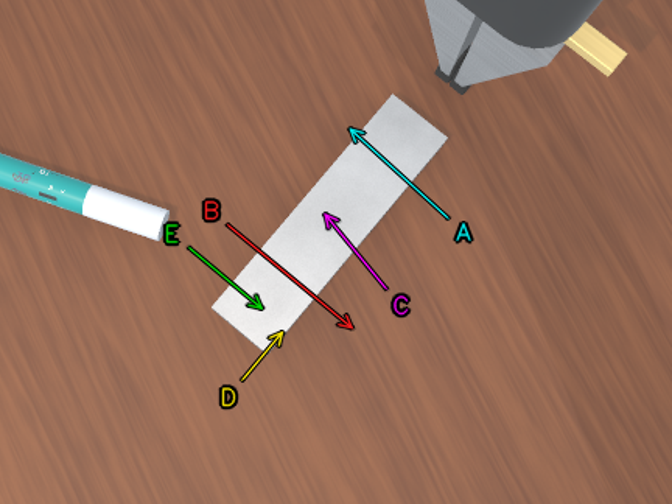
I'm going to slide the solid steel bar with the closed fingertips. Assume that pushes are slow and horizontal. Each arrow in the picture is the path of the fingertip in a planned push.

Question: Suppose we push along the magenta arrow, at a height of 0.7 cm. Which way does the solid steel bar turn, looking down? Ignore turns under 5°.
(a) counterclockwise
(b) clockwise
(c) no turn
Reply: c
